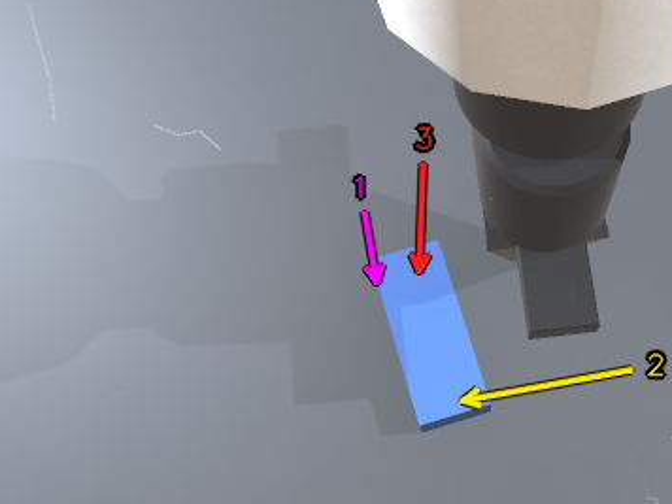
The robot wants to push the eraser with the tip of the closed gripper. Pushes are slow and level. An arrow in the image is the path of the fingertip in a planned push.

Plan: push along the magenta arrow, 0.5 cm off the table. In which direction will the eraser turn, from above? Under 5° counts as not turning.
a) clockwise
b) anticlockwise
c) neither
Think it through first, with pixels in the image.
The push goes from (364, 213) to (376, 282).
In the image, it goes mostly down.
The center of mass is at (430, 335).
The push's line passes left of the center of mass.
Pushing down, left of the center of mass, turns it counterclockwise.
Answer: b
